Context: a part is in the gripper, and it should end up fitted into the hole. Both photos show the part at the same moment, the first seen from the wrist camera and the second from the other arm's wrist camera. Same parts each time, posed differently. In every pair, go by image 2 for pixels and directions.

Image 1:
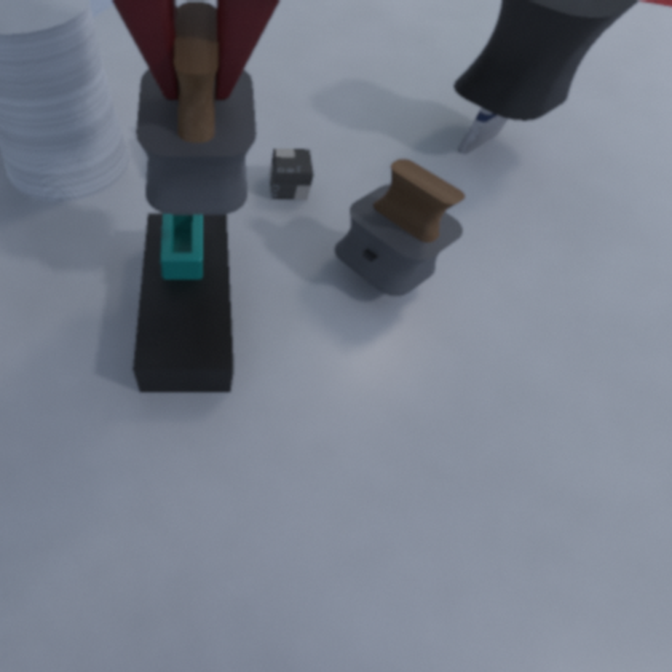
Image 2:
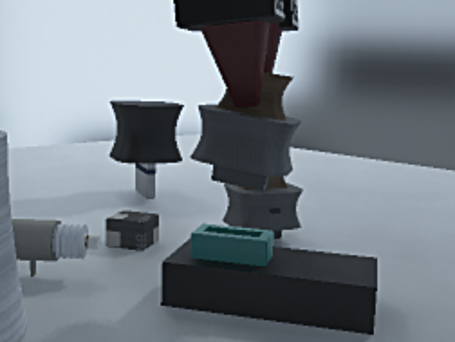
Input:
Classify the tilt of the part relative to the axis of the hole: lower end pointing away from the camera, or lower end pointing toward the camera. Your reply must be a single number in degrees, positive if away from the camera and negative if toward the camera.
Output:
1

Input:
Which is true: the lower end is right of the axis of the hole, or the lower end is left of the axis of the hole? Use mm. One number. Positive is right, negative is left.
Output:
1

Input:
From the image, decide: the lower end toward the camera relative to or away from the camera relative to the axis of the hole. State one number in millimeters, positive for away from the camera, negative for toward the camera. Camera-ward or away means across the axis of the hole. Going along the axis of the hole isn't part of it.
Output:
5

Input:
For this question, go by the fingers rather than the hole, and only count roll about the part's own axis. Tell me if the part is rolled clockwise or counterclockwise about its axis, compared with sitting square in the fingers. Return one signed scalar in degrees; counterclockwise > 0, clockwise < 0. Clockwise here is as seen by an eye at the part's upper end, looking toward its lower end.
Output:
0
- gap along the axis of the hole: 15 mm

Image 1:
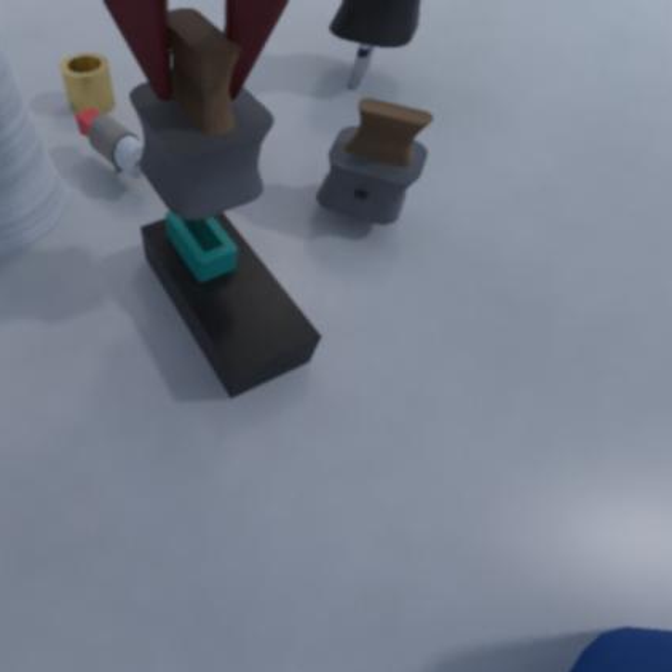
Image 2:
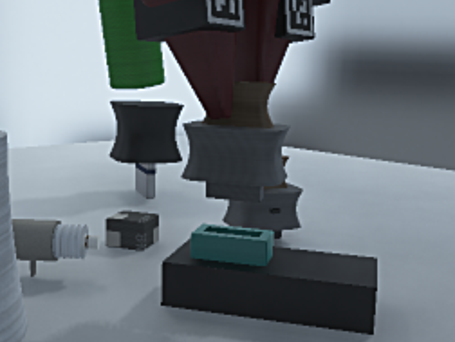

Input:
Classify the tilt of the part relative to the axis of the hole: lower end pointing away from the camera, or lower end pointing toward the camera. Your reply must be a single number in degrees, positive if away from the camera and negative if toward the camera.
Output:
0

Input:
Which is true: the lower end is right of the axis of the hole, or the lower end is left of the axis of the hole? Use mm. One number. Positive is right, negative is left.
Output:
0

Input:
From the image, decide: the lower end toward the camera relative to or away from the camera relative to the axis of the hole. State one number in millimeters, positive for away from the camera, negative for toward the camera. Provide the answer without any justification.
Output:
0

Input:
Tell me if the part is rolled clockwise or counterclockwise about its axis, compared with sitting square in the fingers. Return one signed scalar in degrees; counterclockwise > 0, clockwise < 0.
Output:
27
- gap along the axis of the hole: 12 mm

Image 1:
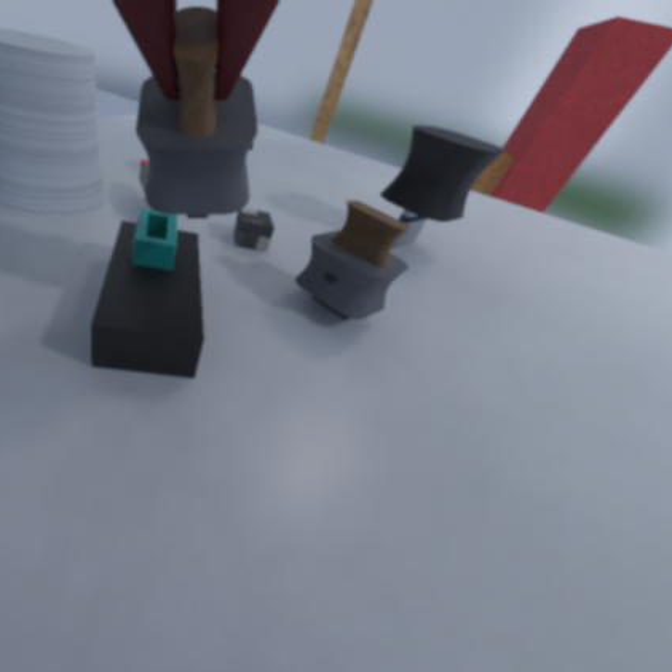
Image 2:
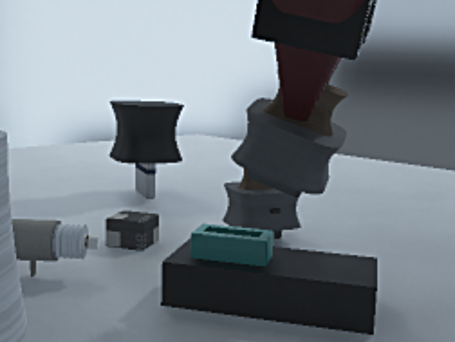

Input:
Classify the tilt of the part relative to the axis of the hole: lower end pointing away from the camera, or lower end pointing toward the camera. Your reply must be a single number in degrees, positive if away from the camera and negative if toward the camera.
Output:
14

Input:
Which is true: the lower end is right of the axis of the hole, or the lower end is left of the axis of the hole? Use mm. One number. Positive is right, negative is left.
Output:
14

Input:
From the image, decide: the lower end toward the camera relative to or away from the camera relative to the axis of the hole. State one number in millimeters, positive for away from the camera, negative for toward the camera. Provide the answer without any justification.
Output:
8

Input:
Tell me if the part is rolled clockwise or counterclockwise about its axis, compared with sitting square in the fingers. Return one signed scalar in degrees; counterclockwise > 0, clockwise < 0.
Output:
0
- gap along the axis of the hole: 15 mm
